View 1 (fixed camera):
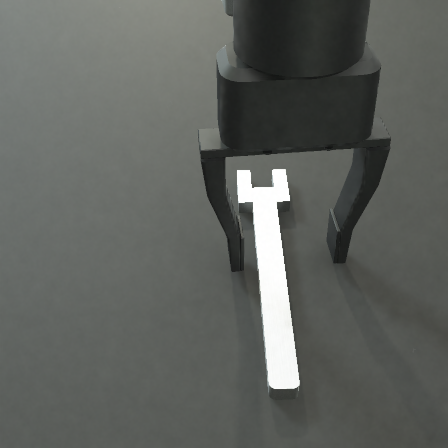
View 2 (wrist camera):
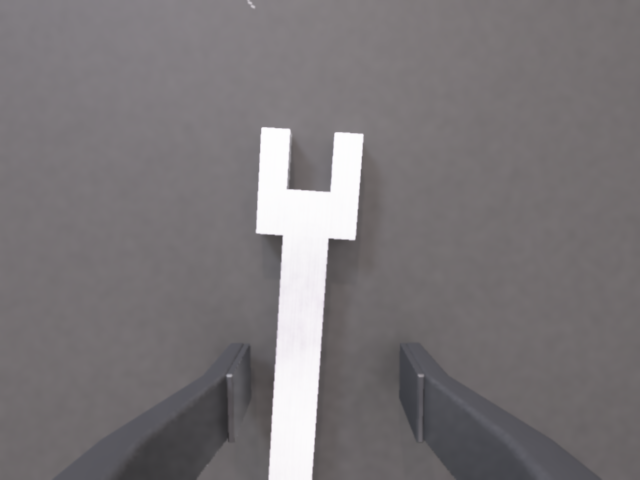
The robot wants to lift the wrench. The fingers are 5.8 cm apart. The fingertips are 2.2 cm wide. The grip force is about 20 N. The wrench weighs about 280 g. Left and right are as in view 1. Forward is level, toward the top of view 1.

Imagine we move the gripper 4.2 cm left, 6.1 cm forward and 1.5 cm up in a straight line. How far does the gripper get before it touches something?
All the way
